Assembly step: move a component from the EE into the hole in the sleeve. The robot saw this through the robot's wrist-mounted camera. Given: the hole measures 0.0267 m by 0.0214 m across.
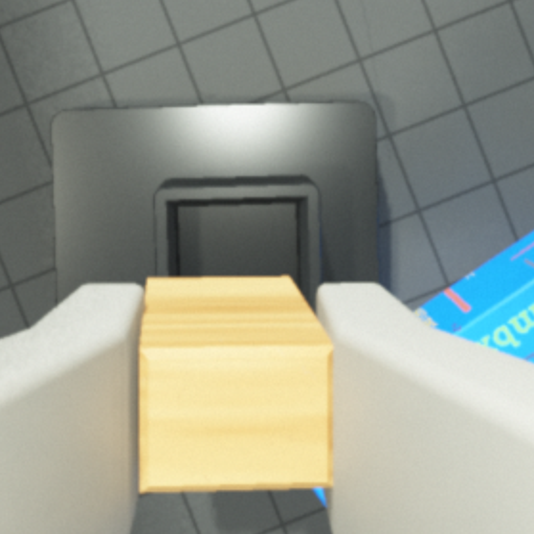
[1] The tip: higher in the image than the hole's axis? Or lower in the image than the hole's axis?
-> higher

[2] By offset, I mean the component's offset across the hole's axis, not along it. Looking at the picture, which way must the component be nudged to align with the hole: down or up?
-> Down

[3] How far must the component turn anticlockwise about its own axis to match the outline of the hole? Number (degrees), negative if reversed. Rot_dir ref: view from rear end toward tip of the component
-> +2

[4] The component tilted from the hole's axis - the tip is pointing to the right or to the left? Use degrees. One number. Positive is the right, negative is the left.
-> -3

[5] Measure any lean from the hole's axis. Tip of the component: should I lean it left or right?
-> Right.
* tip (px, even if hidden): (218, 328)
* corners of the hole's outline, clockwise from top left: (174, 208), (299, 204), (302, 304), (177, 308)
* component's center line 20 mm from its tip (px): (225, 361)
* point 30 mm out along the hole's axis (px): (239, 279)
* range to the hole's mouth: 24.6 cm
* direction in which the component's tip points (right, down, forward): [-0.08, -0.01, 1.00]

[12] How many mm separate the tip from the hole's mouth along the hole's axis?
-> Unclear from nearly end-on: probably 78 to 104 mm. A side view would help.
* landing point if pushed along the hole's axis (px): (222, 249)
